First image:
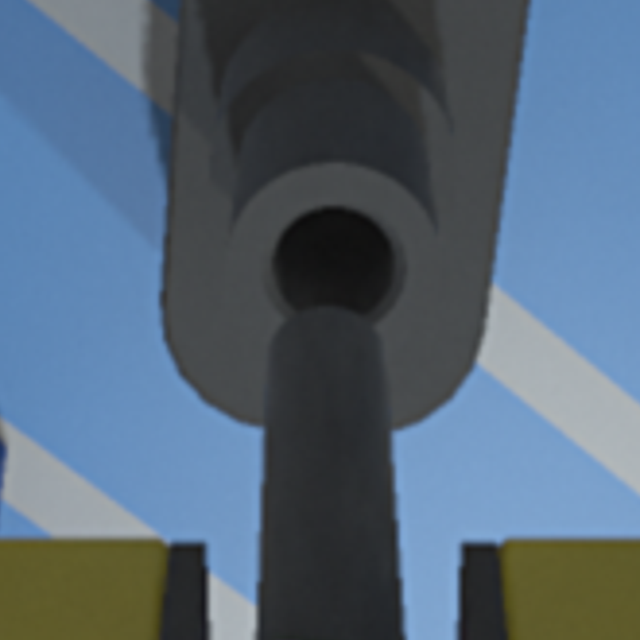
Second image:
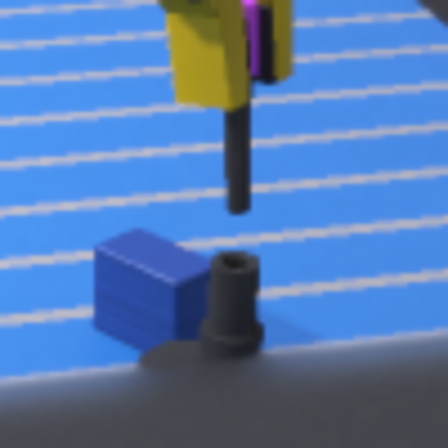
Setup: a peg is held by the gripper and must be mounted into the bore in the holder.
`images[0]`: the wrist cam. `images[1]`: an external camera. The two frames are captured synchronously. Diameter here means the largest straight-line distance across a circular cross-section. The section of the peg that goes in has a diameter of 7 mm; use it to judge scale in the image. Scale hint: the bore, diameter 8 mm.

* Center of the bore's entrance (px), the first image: [333, 268]
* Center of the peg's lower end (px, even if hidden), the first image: [326, 358]
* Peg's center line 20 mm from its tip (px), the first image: [328, 524]
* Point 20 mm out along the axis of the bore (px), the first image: [333, 387]
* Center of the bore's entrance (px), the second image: [235, 261]
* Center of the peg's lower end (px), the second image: [238, 210]
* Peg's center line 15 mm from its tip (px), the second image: [237, 159]
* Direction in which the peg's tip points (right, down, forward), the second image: [0.03, 0.94, 0.34]
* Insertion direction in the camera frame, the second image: [-0.02, 0.93, 0.37]
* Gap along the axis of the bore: 15.2 mm
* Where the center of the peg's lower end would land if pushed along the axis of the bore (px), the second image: [235, 260]
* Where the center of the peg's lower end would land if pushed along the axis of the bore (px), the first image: [327, 271]

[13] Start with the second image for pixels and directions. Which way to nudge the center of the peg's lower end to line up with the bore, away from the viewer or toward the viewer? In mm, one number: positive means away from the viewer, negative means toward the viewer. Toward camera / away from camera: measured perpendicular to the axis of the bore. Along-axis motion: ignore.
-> -0.4

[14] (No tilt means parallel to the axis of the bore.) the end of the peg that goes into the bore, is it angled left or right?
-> right

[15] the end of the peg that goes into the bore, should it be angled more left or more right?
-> left

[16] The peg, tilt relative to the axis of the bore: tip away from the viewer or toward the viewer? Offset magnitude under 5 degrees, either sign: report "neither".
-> neither

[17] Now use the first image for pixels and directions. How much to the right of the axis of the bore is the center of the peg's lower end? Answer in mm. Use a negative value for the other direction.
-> -0.4
